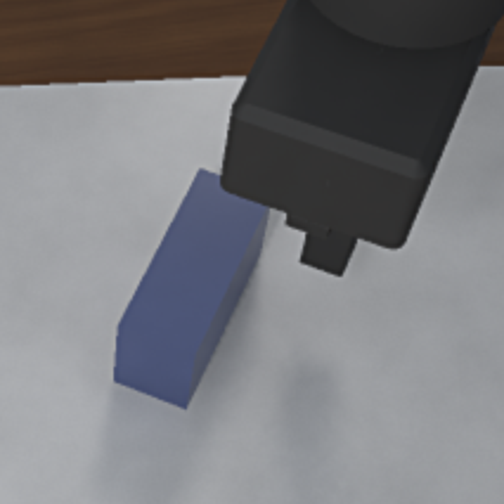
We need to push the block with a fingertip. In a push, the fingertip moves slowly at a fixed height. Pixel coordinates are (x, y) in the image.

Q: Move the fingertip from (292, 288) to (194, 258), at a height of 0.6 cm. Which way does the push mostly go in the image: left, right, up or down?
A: left

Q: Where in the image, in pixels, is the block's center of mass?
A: (193, 287)

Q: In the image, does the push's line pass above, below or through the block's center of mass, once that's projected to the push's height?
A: Above it

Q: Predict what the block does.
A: It slides, and turns counterclockwise by about 35° (seen from above).
